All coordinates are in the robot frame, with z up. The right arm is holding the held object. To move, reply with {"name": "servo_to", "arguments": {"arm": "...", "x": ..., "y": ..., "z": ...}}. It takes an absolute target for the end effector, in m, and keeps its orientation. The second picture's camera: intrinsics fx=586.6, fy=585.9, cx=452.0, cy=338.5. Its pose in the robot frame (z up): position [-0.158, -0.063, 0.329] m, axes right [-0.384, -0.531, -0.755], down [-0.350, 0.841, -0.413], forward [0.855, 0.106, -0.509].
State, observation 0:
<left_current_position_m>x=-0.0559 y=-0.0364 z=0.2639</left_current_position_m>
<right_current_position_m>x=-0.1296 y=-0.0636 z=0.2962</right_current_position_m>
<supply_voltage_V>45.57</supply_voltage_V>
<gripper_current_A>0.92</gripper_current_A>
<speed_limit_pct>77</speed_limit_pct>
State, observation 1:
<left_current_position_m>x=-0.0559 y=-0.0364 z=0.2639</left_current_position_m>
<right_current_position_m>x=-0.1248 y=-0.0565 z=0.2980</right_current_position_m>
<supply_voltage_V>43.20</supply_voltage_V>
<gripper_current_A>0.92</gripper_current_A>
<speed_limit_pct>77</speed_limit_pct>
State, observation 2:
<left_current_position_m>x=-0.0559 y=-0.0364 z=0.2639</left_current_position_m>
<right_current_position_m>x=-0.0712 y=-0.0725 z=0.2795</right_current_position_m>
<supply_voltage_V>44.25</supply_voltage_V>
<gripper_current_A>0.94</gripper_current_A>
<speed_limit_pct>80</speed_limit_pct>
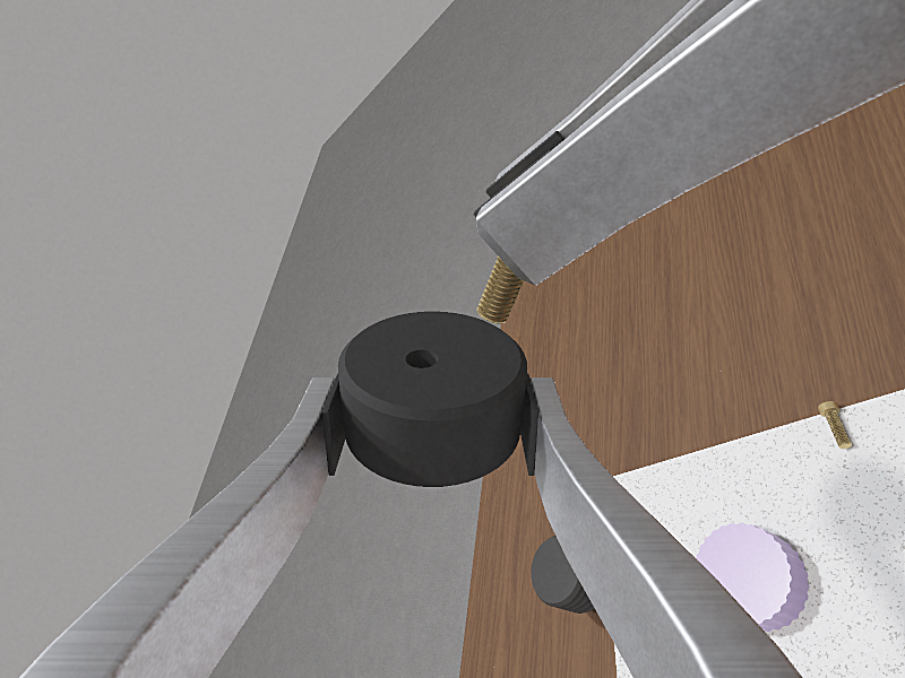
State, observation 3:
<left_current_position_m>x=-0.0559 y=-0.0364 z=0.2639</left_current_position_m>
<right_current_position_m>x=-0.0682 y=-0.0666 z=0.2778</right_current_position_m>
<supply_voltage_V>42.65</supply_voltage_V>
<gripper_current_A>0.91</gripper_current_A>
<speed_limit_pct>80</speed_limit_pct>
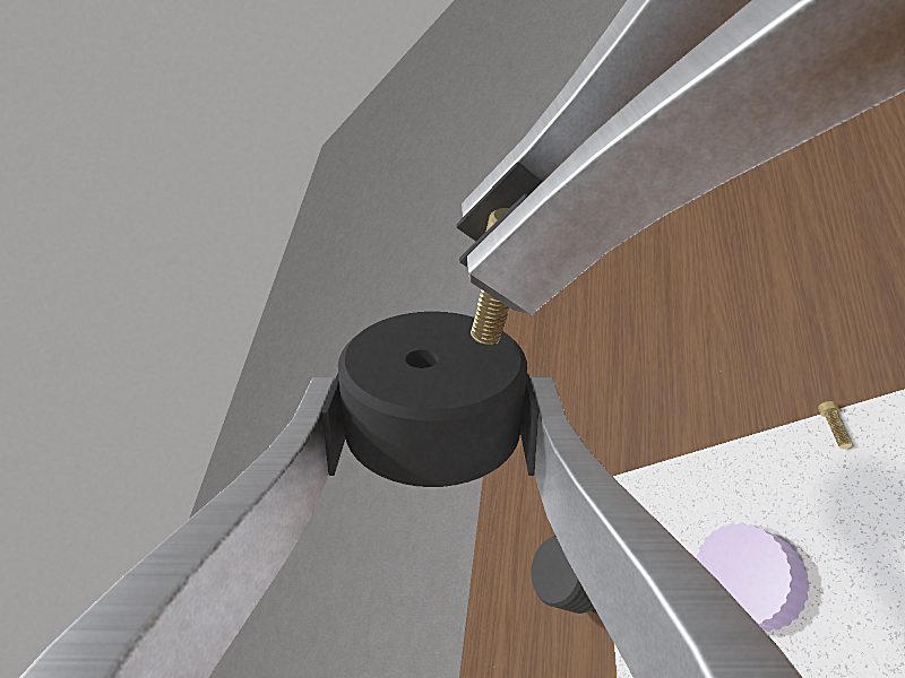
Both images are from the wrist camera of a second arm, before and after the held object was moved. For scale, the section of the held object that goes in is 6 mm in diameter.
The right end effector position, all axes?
x=-0.0682 y=-0.0666 z=0.2778
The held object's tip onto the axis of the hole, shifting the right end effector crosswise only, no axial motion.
{"name": "servo_to", "arguments": {"arm": "right", "x": -0.0639, "y": -0.0602, "z": 0.2872}}
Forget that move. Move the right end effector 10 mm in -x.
{"name": "servo_to", "arguments": {"arm": "right", "x": -0.0782, "y": -0.0666, "z": 0.2778}}
